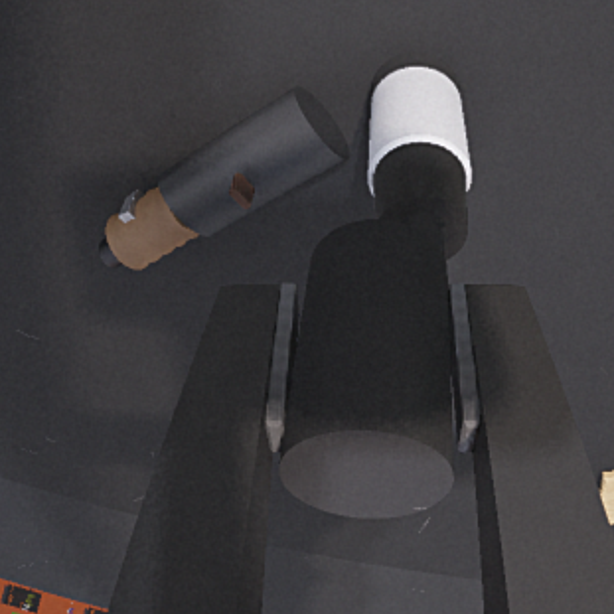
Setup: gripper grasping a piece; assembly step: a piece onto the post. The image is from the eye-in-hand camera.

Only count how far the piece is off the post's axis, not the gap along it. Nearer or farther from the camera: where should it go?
farther

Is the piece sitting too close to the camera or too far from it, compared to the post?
Too close

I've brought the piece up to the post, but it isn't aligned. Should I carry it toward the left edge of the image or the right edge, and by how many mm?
The right edge, 6 mm
